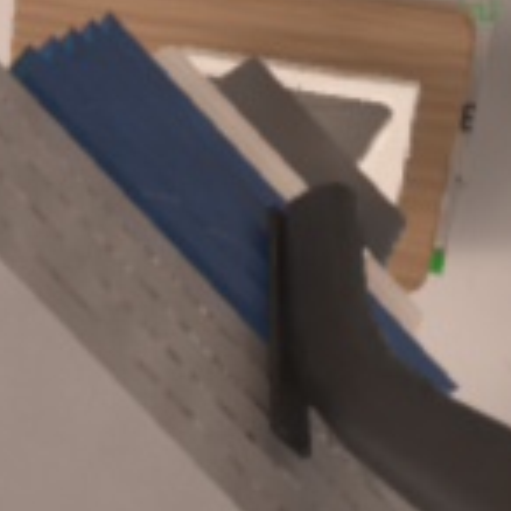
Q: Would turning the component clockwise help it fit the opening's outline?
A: No.
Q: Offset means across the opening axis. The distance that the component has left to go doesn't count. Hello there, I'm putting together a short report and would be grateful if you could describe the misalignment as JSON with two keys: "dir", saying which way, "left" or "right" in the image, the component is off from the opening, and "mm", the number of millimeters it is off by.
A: {"dir": "right", "mm": 5.4}
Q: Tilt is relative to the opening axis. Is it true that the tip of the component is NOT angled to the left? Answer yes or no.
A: yes
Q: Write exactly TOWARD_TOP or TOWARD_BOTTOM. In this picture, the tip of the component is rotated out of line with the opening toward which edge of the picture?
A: TOWARD_TOP
